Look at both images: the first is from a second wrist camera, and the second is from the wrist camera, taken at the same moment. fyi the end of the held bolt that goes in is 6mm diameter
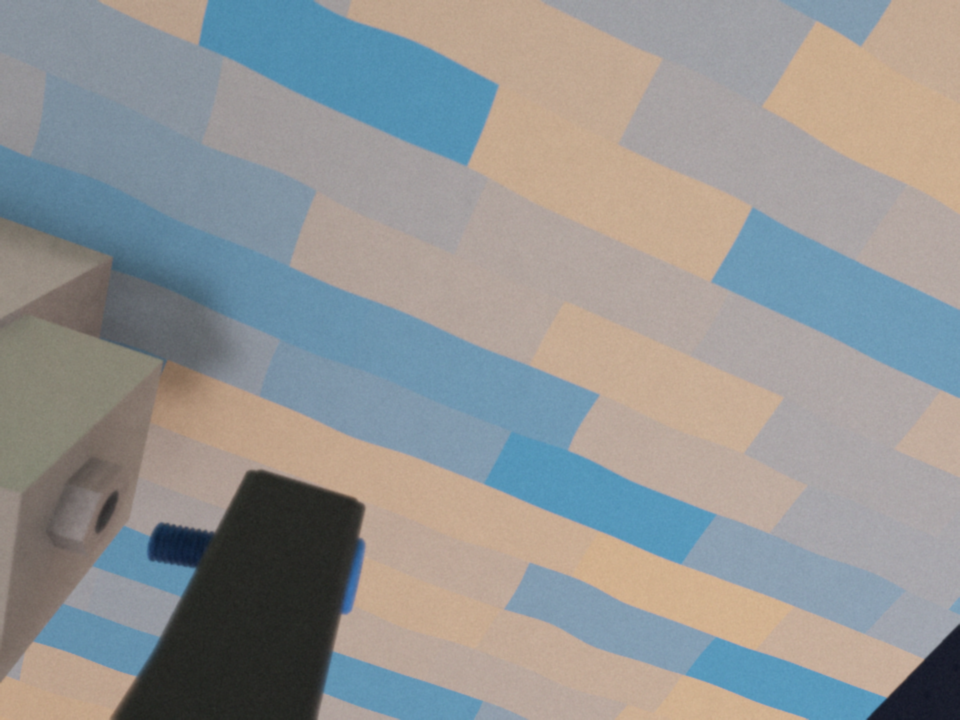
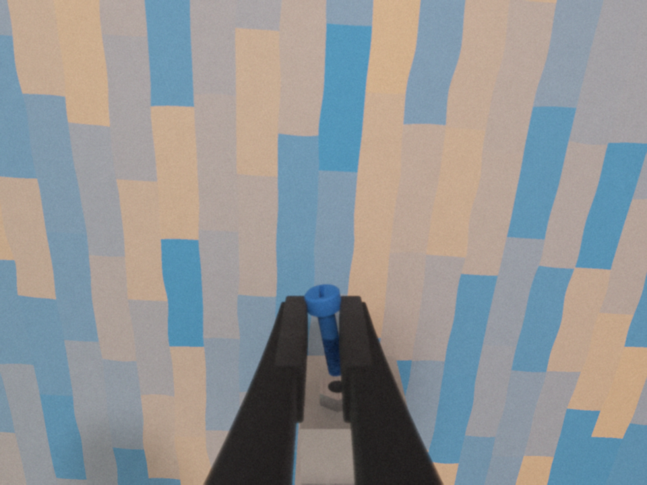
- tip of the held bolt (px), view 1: (155, 541)
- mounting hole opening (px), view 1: (107, 511)
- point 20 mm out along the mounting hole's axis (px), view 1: (234, 551)
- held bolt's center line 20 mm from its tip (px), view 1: (286, 564)
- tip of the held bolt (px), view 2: (337, 371)
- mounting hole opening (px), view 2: (337, 386)
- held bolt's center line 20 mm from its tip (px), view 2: (327, 321)
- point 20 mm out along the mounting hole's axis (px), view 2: (338, 338)
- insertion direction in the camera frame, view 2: [0.00, 0.93, 0.36]
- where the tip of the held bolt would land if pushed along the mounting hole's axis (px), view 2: (336, 392)
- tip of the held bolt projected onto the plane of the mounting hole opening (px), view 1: (96, 523)
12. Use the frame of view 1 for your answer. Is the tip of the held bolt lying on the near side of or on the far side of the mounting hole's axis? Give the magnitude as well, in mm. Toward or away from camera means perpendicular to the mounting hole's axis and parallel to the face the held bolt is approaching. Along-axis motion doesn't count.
2.6 mm to the near side
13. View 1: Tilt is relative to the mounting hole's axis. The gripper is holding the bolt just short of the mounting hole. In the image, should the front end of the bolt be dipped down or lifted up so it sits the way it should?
up
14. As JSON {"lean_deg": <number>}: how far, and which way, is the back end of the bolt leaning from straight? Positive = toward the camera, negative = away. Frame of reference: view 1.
{"lean_deg": 7}
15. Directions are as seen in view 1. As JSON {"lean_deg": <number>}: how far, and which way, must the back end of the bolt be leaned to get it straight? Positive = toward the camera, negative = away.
{"lean_deg": -7}
